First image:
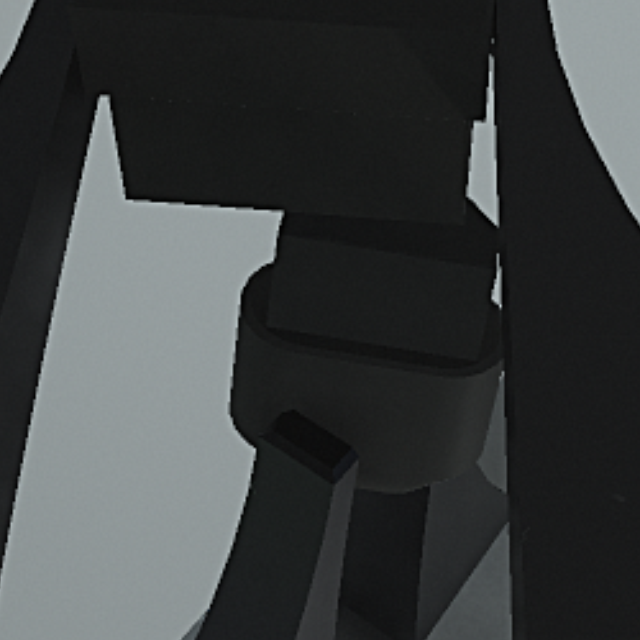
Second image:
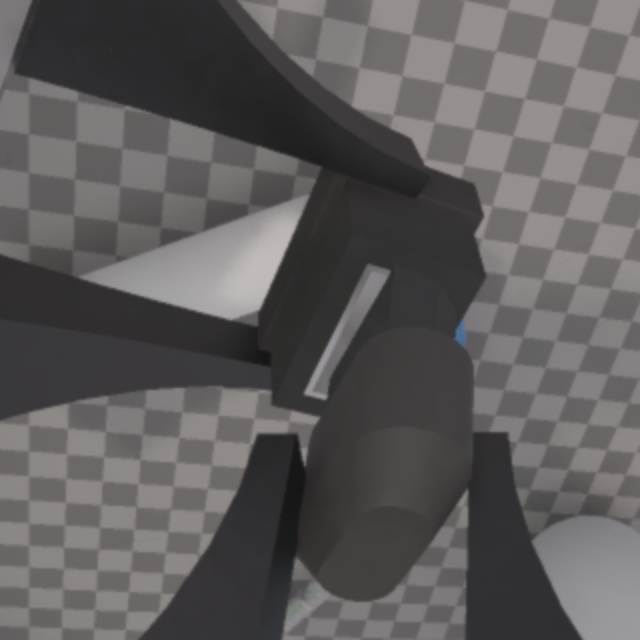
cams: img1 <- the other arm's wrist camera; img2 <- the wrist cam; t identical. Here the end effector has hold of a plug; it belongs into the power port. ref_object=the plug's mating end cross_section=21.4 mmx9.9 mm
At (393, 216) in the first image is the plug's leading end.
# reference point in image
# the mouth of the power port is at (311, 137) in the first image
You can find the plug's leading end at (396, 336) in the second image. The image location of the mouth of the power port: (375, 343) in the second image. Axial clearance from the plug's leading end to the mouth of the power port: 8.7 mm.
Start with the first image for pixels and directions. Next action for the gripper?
Swing the plug's tail end 8° right and 6° farther from the camera, pivoting on its leading end. Move the plug 7.8 mm left and 2.6 mm farther from the camera. Then slide it straight in.

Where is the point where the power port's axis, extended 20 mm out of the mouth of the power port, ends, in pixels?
(318, 275)

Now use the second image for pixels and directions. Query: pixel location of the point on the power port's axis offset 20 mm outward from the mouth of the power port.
(389, 442)

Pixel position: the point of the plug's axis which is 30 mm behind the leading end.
(377, 522)

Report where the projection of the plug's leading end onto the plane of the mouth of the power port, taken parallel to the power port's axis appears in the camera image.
(390, 296)

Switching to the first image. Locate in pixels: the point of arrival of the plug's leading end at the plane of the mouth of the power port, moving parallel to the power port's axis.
(392, 152)

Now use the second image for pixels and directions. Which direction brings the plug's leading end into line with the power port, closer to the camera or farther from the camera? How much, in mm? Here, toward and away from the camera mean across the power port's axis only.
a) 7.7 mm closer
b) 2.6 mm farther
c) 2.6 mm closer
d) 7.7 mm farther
d
